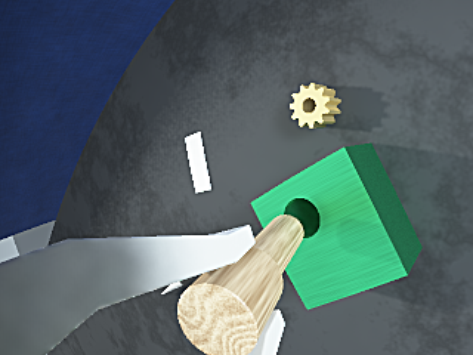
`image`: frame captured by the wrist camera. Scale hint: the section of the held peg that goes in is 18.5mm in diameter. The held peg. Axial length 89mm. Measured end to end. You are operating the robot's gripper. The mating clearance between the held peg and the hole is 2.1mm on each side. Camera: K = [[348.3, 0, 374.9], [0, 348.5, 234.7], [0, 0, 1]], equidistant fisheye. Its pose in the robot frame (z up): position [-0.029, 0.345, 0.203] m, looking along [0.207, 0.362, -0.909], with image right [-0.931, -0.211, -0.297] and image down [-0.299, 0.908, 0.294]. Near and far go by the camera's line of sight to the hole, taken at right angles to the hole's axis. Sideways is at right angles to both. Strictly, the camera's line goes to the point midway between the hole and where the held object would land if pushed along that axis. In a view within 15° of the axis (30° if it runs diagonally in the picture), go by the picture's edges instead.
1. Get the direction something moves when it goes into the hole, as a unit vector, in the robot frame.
[0.00, 0.00, -1.00]
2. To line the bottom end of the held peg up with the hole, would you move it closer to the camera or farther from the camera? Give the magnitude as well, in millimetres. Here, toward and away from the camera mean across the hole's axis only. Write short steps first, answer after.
Tip at (286, 231), hole at (301, 218)
Gap along the axis ≈ 14.0 mm
Pushed straight in, it lands at (299, 224)
Its miss has a component of 4.3 px farther from the camera
Scale that way ≈ 1.53 px/mm
Offset = 4.3 / 1.53 = 2.8 mm
So: Closer, 2.8 mm
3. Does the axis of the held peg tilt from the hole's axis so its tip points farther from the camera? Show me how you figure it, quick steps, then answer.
Tip at (286, 231)
50 mm back along its center line: (256, 270)
If it were straight, that would be at (223, 267)
The difference has a component of 22.9 px closer to the camera
At about 1.75 px/mm, that's 22.9 / 1.75 = 13.1 mm
Its rear end leans asin(13.1 / 50) = 15° that way, so its tip points farther from the camera
So: Yes
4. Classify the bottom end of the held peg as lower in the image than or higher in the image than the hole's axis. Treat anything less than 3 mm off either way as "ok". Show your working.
Tip at (286, 231), hole at (301, 218)
Gap along the axis ≈ 14.0 mm
Pushed straight in, it lands at (299, 224)
Its miss has a component of 4.3 px down in the image
Scale that way ≈ 1.83 px/mm
Offset = 4.3 / 1.83 = 2.3 mm
So: ok
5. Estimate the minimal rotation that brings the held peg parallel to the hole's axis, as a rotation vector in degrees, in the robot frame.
[-4, 17, 0]
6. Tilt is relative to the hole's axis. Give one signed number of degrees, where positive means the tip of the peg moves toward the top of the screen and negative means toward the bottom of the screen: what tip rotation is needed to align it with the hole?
-8
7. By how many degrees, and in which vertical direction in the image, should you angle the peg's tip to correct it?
8° down
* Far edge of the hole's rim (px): (286, 226)
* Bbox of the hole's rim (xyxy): [284, 197, 320, 238]
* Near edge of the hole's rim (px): (317, 209)
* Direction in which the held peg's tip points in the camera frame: [0.00, -0.31, 0.95]
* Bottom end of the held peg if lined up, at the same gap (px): (288, 225)
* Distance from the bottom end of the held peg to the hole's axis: 3.6 mm
